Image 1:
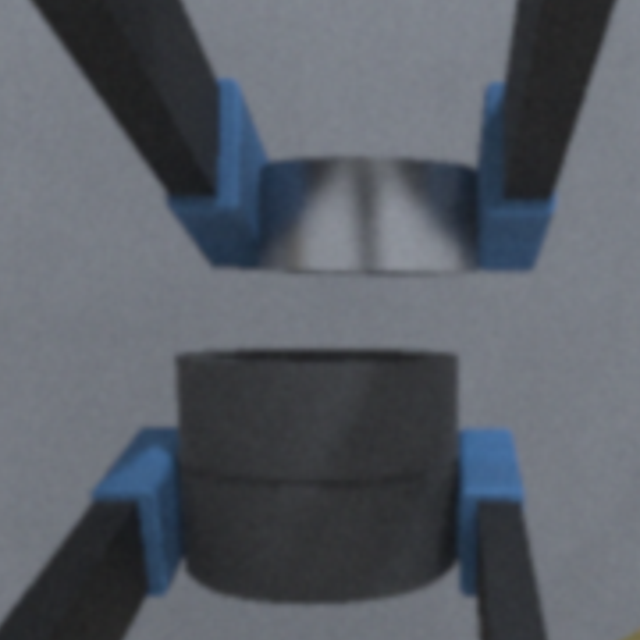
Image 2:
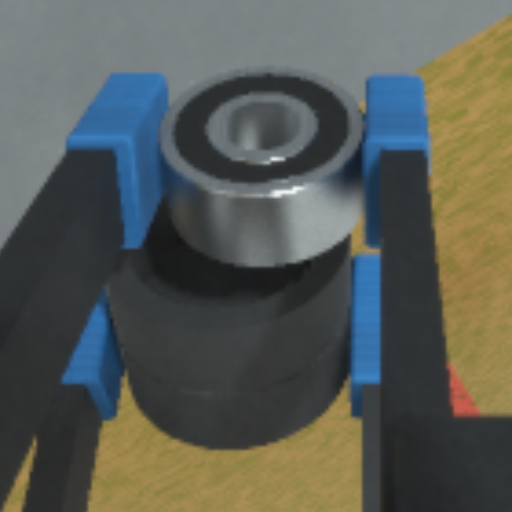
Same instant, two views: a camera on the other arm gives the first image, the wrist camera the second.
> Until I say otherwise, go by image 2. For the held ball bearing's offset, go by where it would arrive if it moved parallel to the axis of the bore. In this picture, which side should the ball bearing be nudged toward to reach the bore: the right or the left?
It should be nudged toward the left.

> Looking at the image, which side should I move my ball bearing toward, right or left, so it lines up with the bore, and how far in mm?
Left, 7.2 mm

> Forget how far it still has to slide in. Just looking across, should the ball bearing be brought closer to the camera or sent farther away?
farther away

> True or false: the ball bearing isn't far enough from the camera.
True
